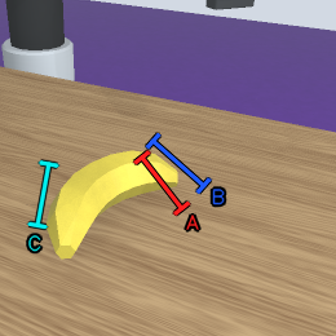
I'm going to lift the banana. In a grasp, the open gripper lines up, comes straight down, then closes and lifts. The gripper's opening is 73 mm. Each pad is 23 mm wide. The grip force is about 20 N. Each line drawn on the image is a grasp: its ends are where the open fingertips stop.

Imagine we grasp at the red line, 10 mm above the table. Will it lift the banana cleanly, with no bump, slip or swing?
Yes.
